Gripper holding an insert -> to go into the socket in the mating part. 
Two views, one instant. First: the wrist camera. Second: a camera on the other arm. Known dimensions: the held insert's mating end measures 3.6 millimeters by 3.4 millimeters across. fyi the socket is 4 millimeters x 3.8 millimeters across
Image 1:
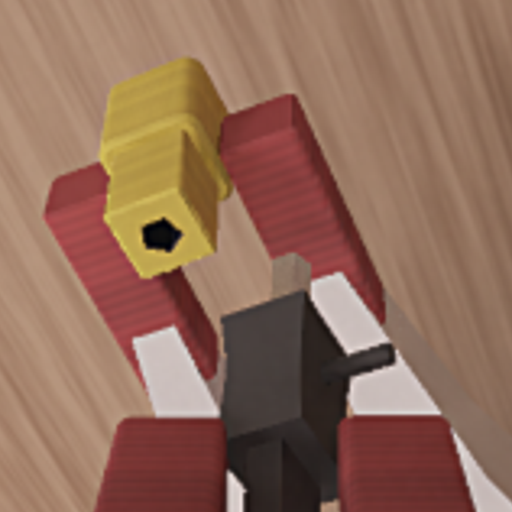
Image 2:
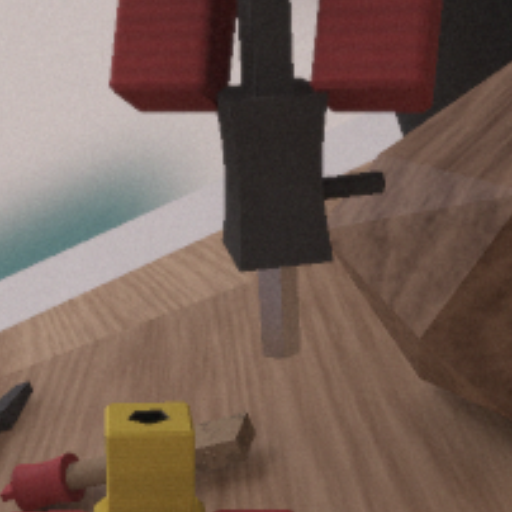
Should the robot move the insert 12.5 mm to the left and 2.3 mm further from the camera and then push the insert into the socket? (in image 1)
No. Swing the insert's back end 2 degrees to the right and 5 degrees nearer to the camera, pivoting on its tip. Twist it 3 degrees clockwise, as seen from its back end. Then make that move, and guide it straight in.
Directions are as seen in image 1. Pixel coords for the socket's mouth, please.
(161, 235)
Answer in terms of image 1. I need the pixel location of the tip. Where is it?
(290, 265)
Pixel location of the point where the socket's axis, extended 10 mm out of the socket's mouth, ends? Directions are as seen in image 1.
(155, 299)
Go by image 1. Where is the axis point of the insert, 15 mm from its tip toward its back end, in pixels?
(286, 385)
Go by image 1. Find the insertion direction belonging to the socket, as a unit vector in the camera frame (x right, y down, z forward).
[0.02, -0.58, 0.81]
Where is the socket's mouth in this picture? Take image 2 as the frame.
(148, 416)
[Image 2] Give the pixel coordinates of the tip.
(280, 352)
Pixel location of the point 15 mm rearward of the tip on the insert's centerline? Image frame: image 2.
(272, 194)
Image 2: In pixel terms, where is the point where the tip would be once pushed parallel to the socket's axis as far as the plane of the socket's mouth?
(278, 426)
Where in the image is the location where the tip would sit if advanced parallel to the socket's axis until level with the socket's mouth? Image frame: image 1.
(289, 219)
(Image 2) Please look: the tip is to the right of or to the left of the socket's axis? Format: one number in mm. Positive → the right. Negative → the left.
12.5
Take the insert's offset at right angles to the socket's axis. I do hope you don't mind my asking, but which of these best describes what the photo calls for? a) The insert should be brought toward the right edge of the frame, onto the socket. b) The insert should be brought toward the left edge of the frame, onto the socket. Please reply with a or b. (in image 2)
b
